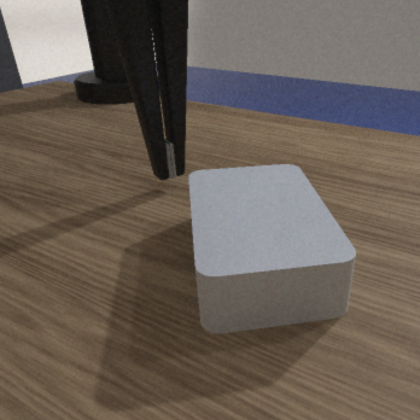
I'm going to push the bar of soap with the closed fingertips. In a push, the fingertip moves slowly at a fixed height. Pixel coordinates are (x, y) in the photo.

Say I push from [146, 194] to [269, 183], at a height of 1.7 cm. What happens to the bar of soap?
It slides, and turns clockwise by about 40° (seen from above).

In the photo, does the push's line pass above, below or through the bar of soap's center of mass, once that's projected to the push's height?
Above it
